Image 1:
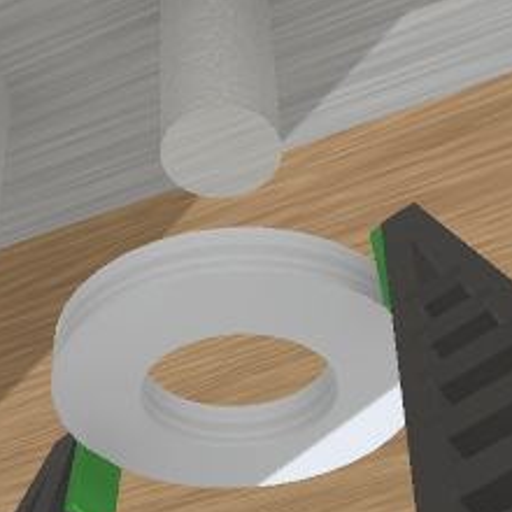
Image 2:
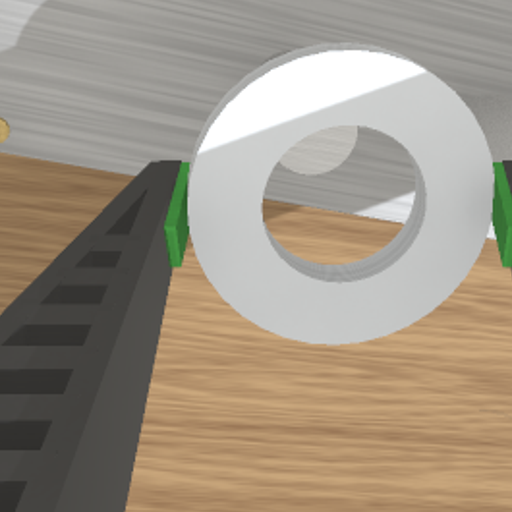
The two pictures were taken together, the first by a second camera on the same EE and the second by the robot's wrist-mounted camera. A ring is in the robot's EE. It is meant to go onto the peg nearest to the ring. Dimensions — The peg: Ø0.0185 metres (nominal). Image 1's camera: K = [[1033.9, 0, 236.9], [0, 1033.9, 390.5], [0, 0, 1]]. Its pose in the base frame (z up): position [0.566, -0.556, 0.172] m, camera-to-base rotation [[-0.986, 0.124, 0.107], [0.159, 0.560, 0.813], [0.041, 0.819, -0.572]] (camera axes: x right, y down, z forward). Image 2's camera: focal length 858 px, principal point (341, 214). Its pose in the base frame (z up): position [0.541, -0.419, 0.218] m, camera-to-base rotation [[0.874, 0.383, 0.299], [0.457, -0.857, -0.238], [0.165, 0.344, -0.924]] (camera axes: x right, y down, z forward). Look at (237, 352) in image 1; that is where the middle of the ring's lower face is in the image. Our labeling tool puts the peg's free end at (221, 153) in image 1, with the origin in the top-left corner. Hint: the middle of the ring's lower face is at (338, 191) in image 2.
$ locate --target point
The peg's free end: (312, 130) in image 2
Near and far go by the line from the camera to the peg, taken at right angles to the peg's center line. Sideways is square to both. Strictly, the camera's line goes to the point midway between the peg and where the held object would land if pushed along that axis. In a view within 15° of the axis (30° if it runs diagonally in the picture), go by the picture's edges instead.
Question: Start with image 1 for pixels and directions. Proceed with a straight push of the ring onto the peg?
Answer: Yes. It's lined up and straight, so slide it straight on.
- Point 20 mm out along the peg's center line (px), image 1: (225, 251)
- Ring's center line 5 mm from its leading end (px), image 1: (238, 383)
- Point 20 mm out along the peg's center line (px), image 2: (327, 159)
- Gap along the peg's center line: 38 mm
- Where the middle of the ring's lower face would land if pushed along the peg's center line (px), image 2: (307, 130)
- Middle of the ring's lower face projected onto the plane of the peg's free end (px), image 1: (226, 150)
